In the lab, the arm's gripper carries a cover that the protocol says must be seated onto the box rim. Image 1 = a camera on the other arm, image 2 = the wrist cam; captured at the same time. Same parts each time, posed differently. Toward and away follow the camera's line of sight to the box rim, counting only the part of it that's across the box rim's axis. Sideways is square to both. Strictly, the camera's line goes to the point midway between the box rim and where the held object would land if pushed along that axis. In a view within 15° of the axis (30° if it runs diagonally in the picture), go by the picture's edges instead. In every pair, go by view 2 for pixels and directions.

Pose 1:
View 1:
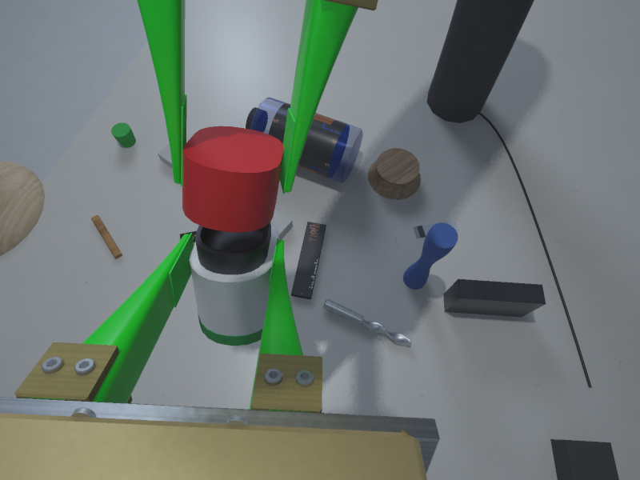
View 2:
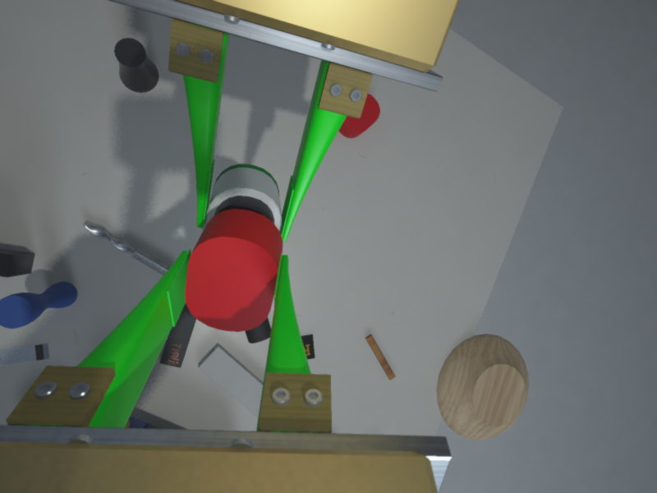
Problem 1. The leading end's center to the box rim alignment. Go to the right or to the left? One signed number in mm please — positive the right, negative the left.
-0.3

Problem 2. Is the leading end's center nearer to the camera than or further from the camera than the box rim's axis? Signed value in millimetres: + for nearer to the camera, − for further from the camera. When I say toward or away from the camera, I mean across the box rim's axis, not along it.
-0.2

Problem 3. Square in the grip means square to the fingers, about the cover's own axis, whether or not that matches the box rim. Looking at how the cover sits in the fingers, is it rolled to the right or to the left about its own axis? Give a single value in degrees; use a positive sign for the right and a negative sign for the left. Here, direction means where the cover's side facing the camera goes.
11.6

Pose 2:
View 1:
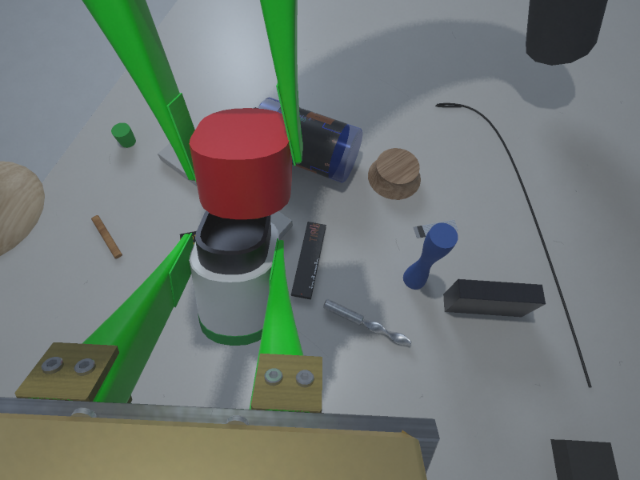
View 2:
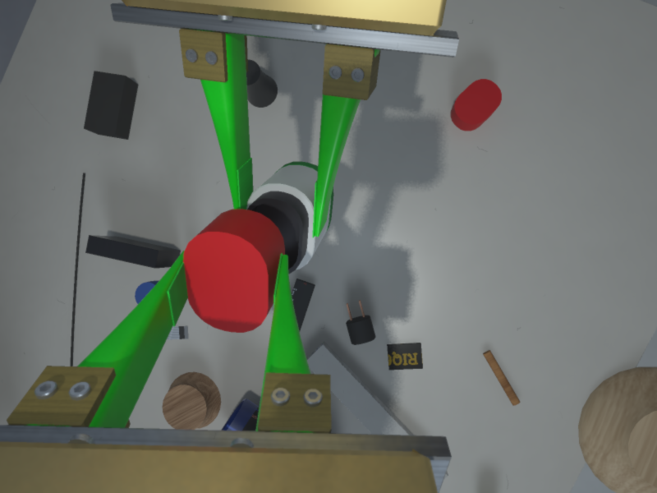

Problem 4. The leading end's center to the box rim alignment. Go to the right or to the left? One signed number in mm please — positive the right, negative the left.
3.5

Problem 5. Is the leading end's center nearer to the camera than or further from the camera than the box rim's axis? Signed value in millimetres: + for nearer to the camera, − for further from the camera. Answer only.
-5.1

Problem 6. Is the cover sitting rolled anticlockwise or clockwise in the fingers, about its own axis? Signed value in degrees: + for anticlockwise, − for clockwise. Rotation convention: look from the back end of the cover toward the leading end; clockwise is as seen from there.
-0.5

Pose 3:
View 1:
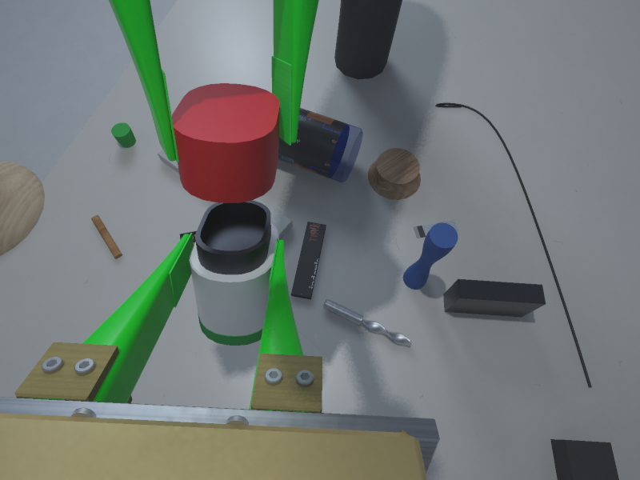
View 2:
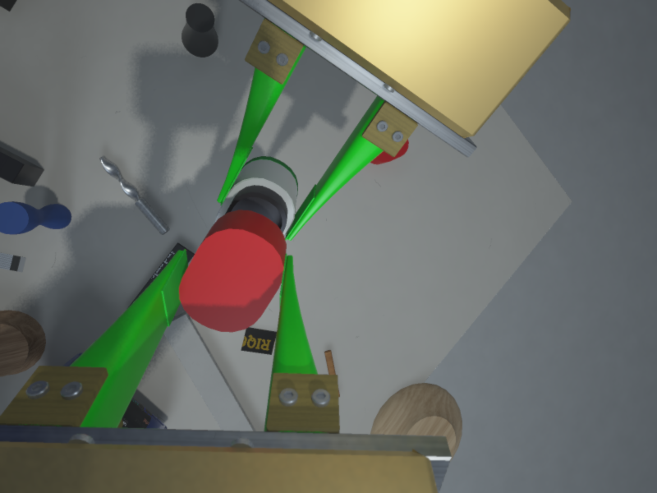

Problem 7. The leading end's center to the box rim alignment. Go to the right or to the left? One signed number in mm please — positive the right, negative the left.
0.4

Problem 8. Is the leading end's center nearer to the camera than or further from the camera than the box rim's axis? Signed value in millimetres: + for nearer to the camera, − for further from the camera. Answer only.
-2.3

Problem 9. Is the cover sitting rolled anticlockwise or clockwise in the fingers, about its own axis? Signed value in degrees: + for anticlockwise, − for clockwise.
-28.5

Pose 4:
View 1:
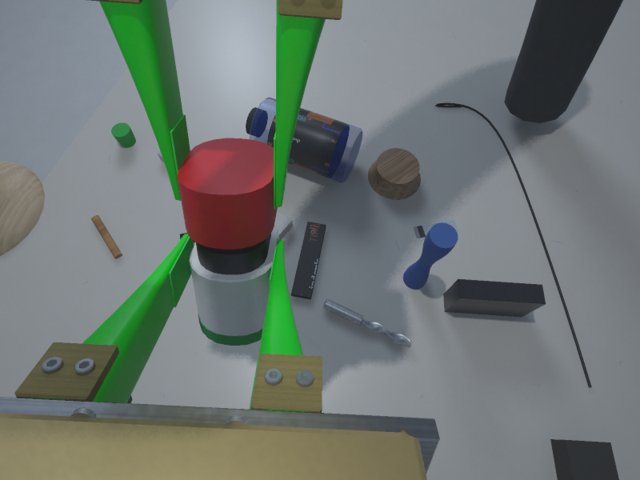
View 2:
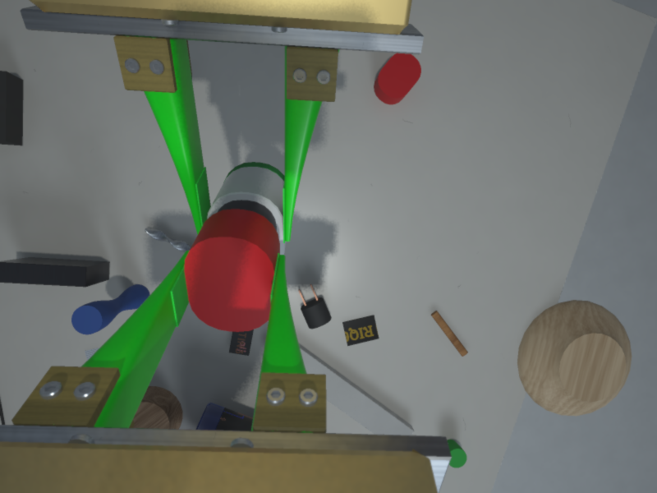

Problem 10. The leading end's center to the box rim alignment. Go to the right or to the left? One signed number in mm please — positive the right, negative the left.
0.0

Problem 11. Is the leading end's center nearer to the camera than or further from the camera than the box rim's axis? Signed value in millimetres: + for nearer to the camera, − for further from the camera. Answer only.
0.0

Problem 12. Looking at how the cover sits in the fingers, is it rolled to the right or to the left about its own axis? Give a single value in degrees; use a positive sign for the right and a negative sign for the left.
0.0

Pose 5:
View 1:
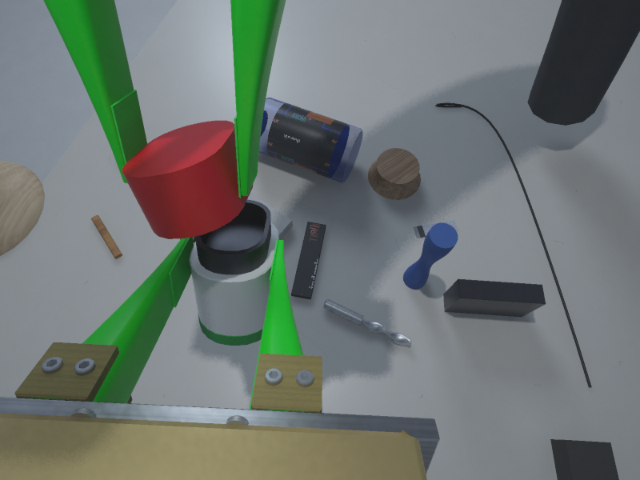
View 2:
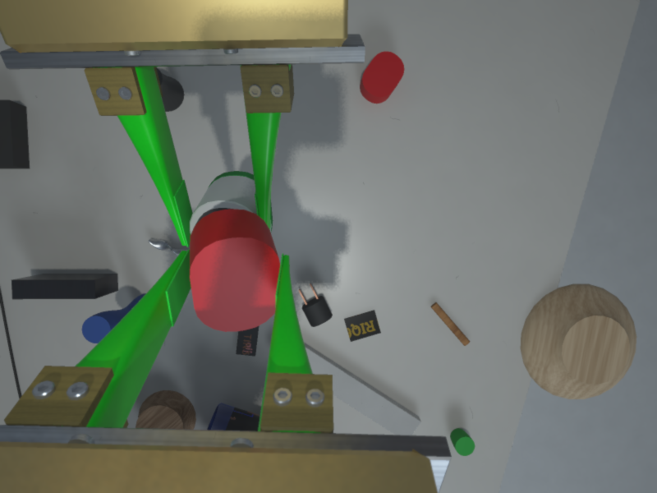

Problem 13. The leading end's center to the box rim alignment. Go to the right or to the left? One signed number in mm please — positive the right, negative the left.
-3.8

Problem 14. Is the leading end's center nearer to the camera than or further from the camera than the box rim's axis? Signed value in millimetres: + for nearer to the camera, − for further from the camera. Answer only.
11.4

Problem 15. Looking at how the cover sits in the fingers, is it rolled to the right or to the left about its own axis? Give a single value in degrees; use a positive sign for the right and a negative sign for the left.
0.1

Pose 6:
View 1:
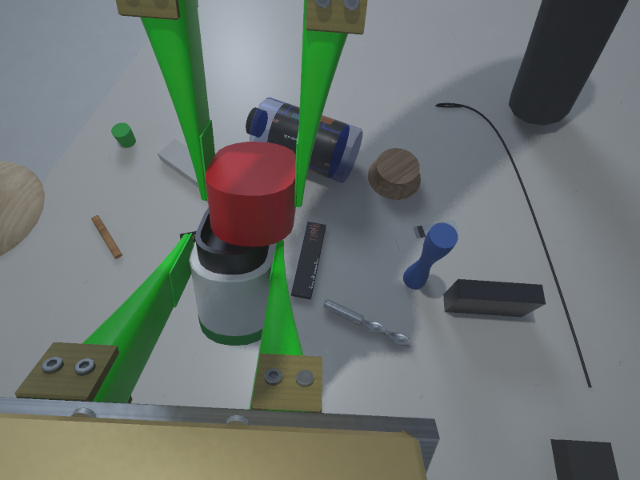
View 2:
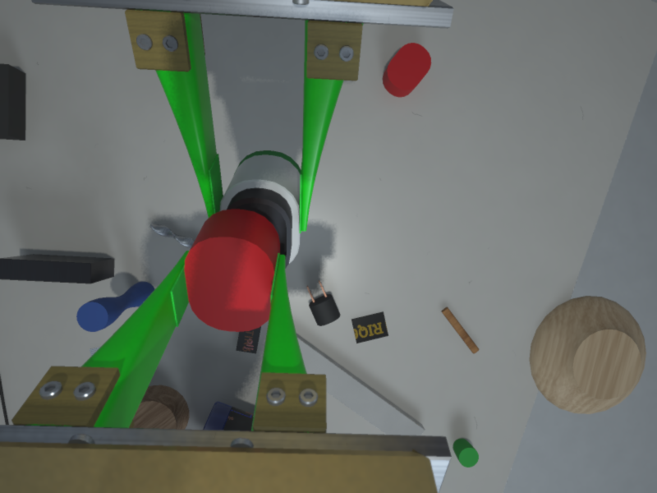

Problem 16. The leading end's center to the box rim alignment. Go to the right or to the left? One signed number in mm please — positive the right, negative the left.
4.8

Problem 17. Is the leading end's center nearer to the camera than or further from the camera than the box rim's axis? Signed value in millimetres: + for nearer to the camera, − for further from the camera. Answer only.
-9.6

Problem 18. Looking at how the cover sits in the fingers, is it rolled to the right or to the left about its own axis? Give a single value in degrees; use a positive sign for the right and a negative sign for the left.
0.3
